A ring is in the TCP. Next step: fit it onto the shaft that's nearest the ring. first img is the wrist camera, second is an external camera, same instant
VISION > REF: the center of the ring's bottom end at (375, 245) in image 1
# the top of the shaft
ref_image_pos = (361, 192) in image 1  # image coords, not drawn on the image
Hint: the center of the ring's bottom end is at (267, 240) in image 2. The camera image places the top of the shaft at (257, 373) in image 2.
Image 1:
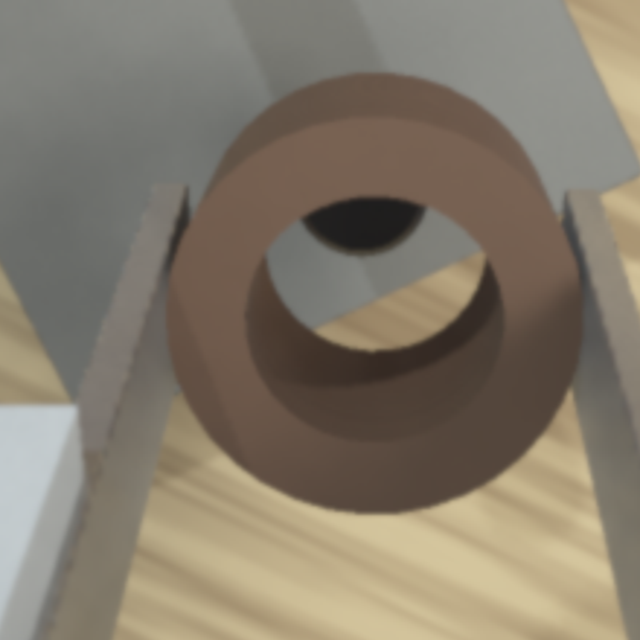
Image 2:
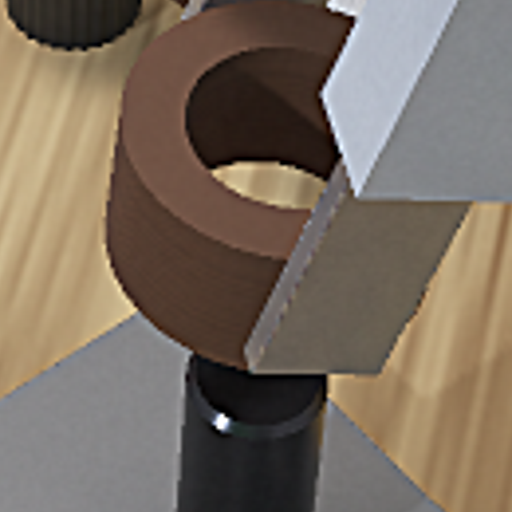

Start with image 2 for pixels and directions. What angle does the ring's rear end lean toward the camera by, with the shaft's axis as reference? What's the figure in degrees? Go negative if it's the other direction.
-1
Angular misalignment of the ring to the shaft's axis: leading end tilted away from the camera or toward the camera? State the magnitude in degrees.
1° toward
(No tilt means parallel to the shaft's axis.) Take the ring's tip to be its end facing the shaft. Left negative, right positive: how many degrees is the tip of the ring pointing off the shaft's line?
-4°
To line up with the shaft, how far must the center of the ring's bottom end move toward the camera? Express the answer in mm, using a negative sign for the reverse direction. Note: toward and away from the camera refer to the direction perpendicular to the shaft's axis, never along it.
1.9
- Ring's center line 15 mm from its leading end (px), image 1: (375, 298)
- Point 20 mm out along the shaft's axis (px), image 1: (358, 234)
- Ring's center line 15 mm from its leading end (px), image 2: (284, 157)
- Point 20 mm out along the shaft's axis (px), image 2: (267, 271)
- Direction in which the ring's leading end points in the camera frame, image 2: [-0.07, 0.72, 0.69]
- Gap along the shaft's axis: 23.2 mm
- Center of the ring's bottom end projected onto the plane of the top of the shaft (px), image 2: (256, 360)
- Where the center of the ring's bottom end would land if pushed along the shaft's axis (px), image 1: (376, 194)
